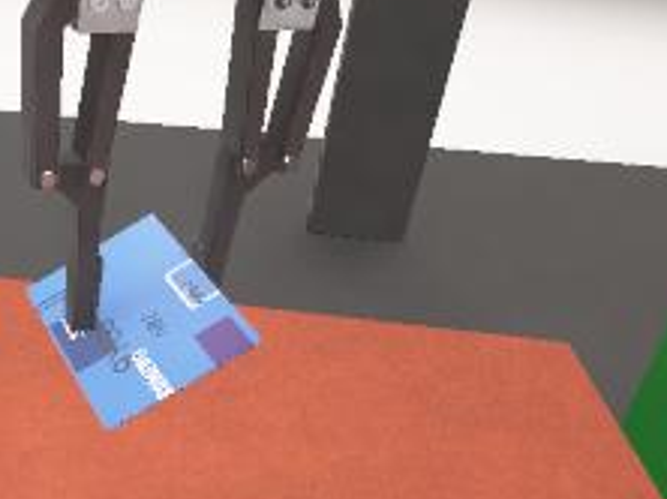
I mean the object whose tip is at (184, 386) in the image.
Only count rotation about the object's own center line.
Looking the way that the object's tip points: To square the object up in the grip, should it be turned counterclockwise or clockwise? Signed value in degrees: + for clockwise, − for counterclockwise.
-30
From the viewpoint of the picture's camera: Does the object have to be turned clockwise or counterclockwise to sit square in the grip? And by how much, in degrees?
Clockwise, 30 degrees
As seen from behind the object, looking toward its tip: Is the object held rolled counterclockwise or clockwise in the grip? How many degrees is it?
Clockwise, 30 degrees
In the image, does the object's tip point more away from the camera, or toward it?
Toward
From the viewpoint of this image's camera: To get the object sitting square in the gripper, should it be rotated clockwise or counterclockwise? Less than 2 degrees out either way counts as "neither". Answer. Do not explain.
Clockwise
